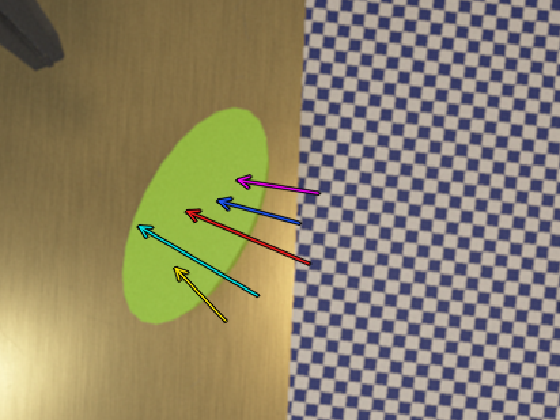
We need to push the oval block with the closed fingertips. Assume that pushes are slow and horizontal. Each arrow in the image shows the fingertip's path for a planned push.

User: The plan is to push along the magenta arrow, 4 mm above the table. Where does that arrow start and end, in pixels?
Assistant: From [318, 193] to [238, 180]

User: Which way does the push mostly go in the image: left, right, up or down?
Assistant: left

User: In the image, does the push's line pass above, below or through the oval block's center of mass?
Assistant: Above it

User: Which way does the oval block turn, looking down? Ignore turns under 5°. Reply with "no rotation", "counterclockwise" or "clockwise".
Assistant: counterclockwise
